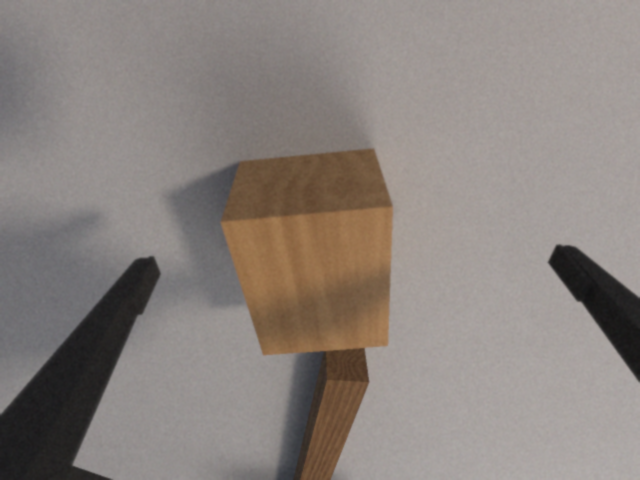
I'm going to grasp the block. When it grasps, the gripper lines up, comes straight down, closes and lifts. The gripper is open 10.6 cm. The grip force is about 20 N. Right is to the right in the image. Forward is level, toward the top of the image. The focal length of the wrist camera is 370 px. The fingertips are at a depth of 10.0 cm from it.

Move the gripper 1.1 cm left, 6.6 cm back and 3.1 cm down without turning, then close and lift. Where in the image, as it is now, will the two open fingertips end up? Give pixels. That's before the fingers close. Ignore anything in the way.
(196, 329) and (434, 322)

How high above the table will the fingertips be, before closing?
2.0 cm

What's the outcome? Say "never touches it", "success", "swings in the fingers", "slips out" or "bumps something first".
never touches it
